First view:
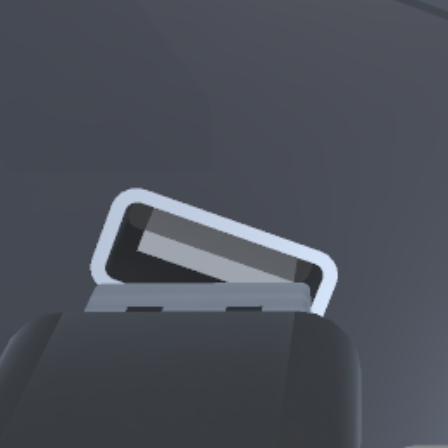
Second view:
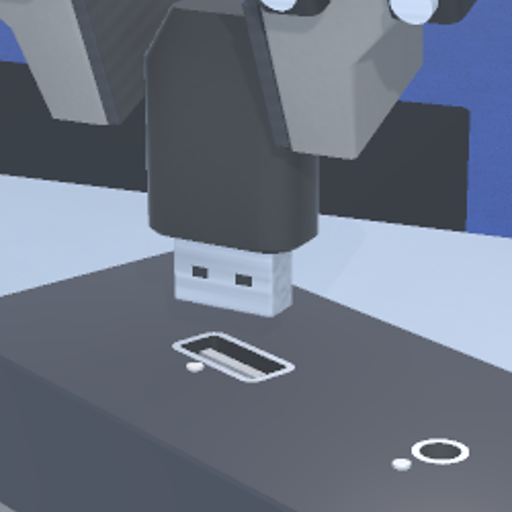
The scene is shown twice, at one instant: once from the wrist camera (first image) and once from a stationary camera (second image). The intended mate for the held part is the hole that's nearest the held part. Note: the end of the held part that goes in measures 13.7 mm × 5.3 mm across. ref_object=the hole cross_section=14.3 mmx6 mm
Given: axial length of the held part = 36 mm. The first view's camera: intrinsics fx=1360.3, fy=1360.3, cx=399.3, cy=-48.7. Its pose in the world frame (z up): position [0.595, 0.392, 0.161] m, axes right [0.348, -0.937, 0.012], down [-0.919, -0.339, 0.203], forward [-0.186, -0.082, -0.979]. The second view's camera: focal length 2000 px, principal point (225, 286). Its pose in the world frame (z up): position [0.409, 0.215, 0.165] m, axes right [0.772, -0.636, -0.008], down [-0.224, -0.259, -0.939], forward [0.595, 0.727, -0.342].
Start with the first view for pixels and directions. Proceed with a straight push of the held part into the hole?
No. Turn the held part 21° clockwise, as seen from its back end. Then push it straight in.
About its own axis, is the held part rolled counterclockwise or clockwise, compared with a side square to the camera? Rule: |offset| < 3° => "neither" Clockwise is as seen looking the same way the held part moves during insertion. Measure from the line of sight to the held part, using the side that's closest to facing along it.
counterclockwise
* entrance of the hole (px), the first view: (214, 271)
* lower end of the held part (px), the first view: (203, 320)
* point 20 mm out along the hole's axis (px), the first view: (169, 430)
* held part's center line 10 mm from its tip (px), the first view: (180, 403)
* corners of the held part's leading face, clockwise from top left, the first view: (94, 281), (310, 280), (311, 358), (98, 359)
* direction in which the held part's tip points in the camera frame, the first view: [-0.01, -0.20, 0.98]
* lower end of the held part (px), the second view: (233, 302)
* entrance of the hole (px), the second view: (232, 356)
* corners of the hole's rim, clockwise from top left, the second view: (177, 345), (215, 334), (289, 367), (251, 380)
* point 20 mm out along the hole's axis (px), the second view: (231, 199)
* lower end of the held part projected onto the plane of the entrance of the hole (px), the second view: (233, 357)
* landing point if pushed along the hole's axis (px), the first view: (217, 272)
